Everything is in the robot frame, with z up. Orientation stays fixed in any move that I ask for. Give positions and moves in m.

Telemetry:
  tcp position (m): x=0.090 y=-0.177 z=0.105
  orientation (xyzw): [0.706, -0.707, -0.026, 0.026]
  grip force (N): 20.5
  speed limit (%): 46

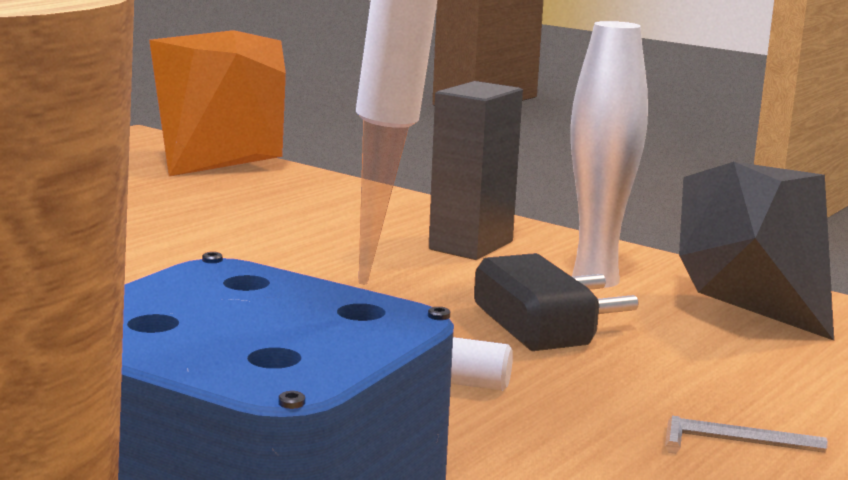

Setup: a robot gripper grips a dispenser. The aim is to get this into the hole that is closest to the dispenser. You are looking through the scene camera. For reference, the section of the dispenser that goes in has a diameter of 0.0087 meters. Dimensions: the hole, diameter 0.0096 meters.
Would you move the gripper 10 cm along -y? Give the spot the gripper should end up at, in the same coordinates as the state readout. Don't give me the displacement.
x=0.090 y=-0.277 z=0.105
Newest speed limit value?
46%
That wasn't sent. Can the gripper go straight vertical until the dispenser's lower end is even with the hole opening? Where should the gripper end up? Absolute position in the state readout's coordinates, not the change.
x=0.090 y=-0.177 z=0.098
